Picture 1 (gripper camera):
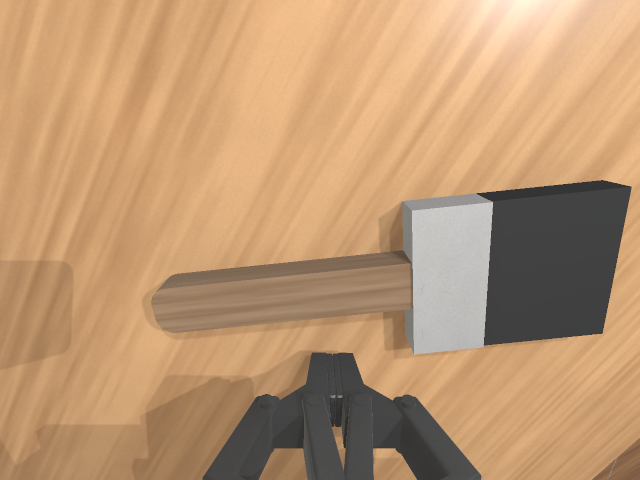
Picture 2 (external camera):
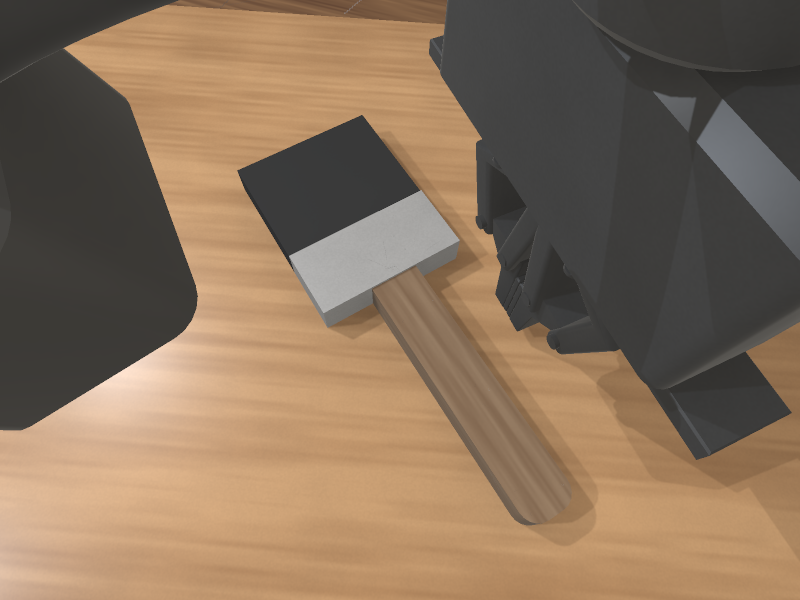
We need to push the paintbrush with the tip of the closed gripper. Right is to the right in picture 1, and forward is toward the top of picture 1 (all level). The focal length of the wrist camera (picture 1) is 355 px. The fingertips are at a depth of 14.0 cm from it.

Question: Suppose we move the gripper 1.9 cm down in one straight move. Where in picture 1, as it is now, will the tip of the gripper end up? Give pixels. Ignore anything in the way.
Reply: [329, 337]

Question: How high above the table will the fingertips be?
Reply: -1.1 cm

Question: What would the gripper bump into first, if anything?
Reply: The table
